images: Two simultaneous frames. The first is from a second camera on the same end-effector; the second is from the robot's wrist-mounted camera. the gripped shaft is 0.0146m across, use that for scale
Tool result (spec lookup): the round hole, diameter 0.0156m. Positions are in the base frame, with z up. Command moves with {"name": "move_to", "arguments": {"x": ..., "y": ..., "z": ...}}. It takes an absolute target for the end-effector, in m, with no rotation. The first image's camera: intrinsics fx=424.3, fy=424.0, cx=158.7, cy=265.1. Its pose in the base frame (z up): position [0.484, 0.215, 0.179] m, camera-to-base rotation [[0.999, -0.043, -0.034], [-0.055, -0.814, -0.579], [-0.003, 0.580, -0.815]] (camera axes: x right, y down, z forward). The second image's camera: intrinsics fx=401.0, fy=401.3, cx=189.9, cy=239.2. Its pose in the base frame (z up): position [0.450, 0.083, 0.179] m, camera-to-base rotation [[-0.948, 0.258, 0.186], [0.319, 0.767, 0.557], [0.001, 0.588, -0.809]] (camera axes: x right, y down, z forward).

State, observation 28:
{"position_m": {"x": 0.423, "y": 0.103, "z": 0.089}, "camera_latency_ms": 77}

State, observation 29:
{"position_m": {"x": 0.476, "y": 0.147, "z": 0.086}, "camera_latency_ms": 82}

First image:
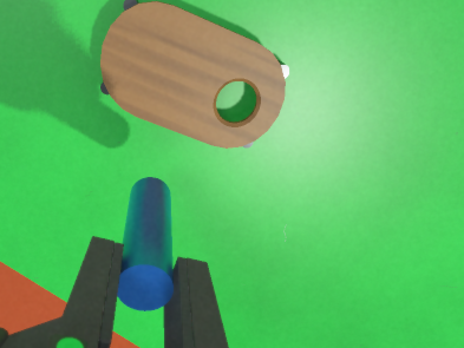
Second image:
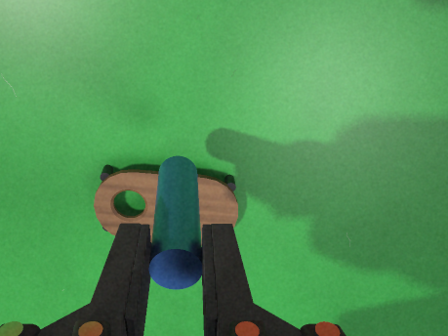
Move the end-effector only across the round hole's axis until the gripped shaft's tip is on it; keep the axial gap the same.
{"name": "move_to", "arguments": {"x": 0.510, "y": 0.170, "z": 0.086}}
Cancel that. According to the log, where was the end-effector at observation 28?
{"x": 0.423, "y": 0.103, "z": 0.089}
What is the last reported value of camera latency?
82 ms
